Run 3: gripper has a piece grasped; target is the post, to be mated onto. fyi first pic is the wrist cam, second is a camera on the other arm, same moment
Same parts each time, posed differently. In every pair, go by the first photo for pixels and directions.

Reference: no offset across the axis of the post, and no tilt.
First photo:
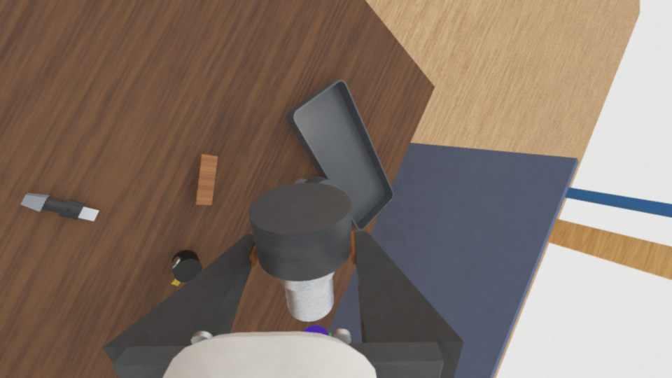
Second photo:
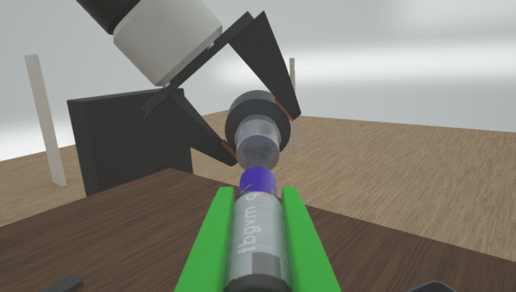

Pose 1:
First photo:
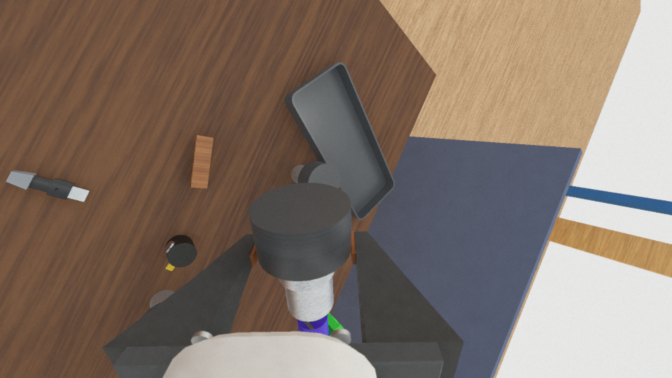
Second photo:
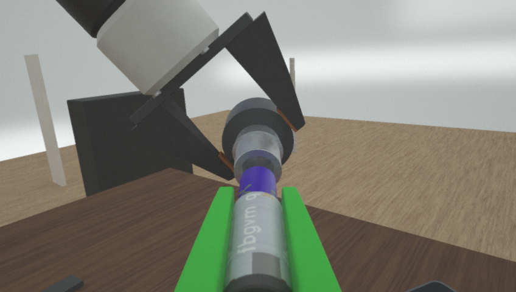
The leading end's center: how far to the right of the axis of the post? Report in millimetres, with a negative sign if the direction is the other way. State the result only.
0.0
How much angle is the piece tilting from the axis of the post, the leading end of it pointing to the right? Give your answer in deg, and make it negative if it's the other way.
0
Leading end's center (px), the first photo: (310, 301)

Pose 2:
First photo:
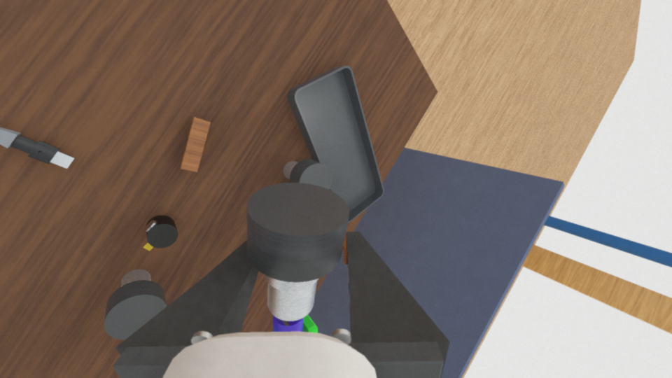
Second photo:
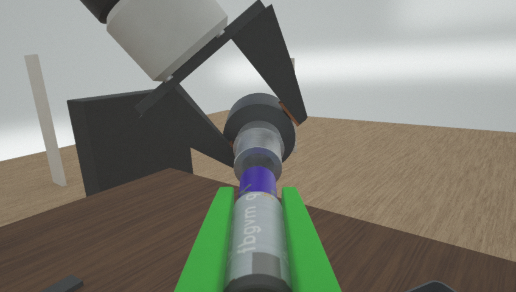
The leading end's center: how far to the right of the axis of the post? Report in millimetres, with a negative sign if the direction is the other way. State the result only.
0.9
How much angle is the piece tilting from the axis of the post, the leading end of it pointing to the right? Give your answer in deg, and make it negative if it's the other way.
-2
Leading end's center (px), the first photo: (290, 301)

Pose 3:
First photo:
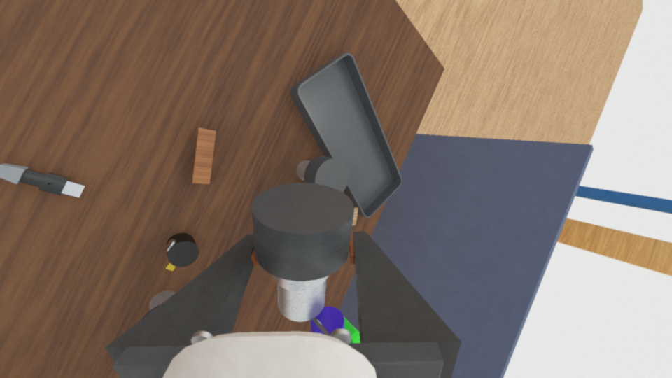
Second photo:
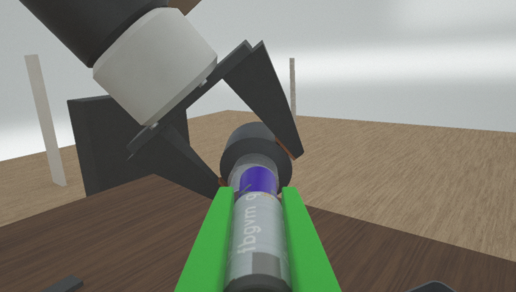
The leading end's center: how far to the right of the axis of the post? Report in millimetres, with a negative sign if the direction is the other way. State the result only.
-12.6
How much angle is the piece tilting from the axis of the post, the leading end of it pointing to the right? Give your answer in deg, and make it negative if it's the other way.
-6
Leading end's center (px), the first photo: (301, 301)

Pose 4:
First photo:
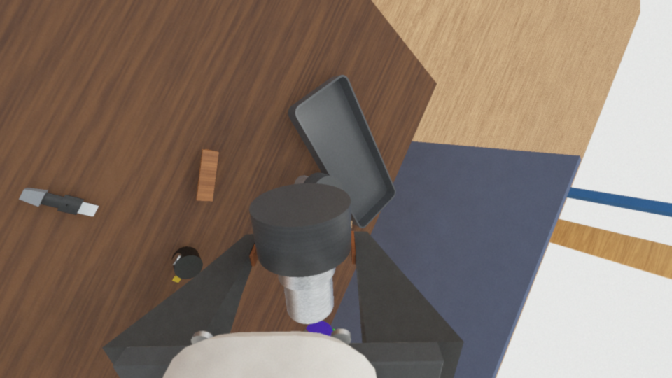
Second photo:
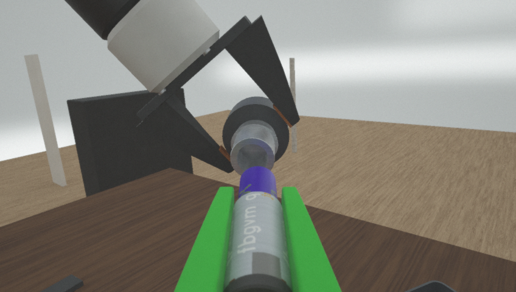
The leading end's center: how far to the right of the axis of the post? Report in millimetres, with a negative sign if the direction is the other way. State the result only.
-2.8
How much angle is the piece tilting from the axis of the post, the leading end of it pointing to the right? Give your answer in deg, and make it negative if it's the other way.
-1
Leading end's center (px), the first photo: (310, 304)

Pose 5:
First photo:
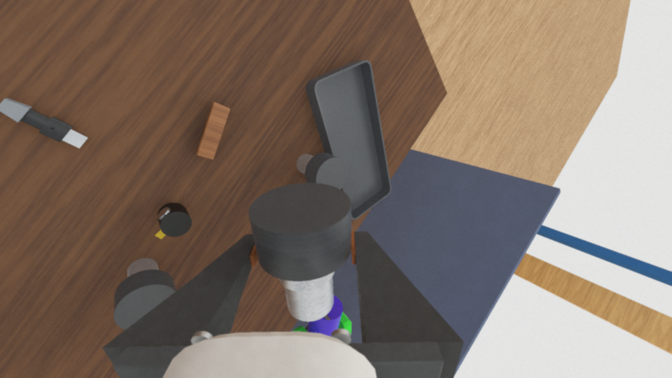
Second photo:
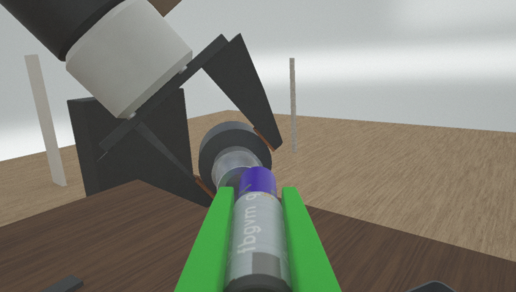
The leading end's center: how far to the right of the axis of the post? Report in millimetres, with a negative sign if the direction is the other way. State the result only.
-9.6
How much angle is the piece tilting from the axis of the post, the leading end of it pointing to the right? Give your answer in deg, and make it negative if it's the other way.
11
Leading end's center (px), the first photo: (310, 301)
